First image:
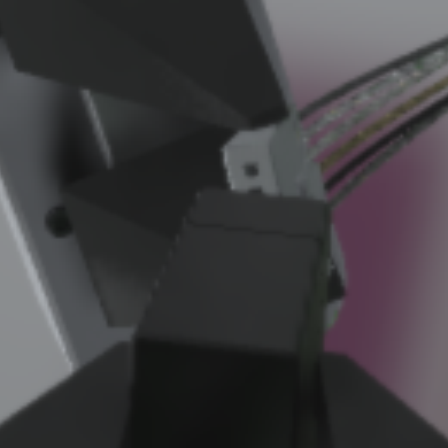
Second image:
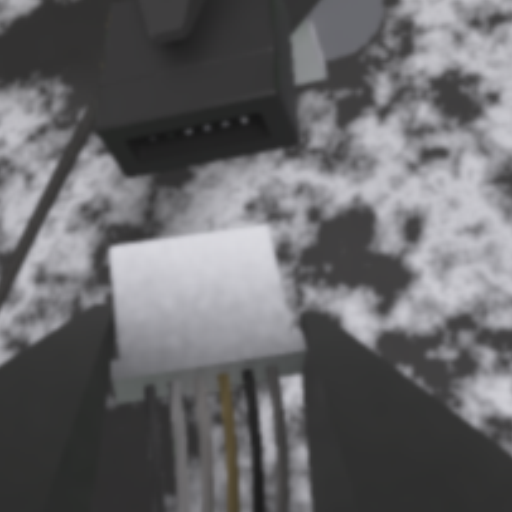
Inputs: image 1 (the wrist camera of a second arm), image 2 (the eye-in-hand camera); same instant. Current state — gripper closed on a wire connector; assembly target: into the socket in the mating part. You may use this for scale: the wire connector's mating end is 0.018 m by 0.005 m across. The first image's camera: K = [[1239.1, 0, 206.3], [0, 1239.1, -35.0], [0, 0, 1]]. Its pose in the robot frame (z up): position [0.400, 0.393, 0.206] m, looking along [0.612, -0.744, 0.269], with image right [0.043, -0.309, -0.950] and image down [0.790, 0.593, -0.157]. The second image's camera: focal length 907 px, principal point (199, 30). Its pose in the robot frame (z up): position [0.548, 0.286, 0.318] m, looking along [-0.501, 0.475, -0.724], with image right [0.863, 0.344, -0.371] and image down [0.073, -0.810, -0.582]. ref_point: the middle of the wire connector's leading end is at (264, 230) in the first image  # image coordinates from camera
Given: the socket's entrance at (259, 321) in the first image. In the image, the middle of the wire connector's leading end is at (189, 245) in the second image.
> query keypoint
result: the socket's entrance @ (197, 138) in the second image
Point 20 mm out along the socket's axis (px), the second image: (194, 277)
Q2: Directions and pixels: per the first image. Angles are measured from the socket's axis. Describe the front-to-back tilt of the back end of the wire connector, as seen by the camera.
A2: Leaning away from the camera
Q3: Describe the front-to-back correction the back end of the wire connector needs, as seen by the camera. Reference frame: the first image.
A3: Leaning toward the camera
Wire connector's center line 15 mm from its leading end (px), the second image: (209, 371)
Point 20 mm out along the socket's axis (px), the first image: (287, 220)
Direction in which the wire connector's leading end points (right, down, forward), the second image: [-0.15, -0.69, 0.71]
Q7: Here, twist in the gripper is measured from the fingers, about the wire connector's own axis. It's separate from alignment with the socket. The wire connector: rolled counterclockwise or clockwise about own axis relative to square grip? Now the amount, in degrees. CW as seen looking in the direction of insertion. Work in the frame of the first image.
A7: Counterclockwise, 3°
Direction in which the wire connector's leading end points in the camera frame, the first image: [-0.23, 0.09, -0.97]
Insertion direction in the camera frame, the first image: [-0.19, 0.25, -0.95]
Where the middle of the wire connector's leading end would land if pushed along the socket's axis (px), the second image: (192, 129)
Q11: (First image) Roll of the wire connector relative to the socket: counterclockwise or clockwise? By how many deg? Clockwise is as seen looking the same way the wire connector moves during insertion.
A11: Clockwise, 17°
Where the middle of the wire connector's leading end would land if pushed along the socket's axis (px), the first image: (237, 318)
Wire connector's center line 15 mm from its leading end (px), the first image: (289, 190)
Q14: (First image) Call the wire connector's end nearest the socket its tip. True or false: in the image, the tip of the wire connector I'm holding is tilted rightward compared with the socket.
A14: False
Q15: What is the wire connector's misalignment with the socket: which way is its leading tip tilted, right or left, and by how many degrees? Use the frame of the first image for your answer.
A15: Left, 5 degrees
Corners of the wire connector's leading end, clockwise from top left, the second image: (108, 245), (267, 222), (267, 246), (112, 268)
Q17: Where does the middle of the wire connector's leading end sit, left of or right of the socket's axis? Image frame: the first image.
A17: Left
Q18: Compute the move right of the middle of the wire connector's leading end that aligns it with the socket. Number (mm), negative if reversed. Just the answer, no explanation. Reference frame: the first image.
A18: +1.9
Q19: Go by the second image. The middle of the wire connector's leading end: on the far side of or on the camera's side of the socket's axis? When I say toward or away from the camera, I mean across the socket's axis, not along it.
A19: Camera's side
